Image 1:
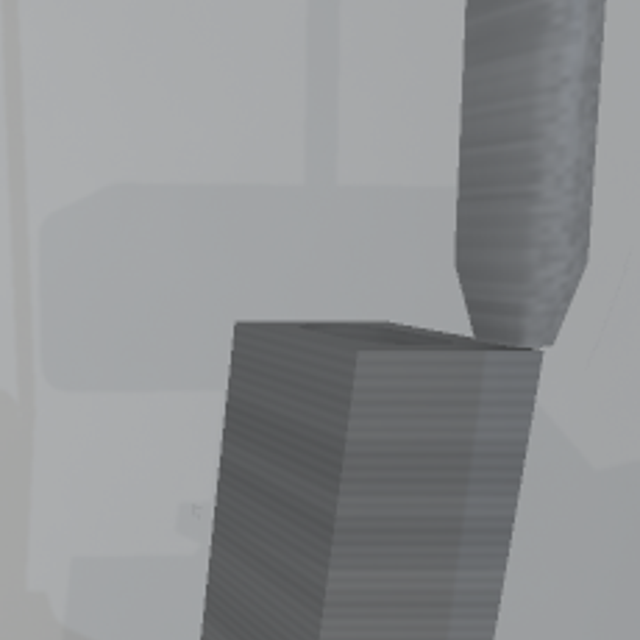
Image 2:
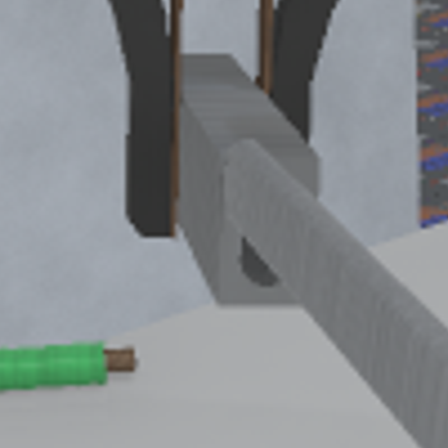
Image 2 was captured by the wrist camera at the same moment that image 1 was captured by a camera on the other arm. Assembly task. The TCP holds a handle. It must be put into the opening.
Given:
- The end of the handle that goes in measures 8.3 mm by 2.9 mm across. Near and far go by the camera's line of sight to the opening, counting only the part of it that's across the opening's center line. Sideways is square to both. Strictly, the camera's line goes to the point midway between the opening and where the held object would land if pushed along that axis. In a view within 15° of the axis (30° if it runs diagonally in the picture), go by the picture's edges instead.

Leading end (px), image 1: [512, 342]
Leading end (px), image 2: [233, 170]
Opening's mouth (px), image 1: [372, 334]

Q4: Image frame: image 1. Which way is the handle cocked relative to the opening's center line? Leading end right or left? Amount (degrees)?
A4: 5° right

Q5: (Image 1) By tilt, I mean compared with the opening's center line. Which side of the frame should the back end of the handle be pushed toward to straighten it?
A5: Right
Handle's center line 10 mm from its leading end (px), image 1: [524, 138]
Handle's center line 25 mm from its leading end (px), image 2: [305, 248]

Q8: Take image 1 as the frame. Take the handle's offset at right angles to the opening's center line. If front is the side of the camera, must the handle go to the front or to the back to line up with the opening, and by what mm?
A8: To the back, 3.5 mm.
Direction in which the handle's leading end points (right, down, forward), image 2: [-0.10, -0.31, 0.94]
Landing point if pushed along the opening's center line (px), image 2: [233, 169]

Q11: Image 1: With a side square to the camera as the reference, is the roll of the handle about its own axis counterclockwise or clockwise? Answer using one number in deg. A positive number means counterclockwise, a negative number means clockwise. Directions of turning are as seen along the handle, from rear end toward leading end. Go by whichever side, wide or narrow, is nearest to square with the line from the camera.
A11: 30
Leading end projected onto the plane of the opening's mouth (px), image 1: [511, 348]
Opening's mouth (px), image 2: [268, 233]

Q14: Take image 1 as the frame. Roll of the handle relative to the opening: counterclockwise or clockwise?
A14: Clockwise

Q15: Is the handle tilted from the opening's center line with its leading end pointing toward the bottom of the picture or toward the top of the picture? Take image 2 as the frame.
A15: Up

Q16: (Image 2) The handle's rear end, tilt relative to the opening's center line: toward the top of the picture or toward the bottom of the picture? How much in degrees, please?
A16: 2° down

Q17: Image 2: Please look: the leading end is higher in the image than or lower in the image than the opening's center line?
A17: Higher
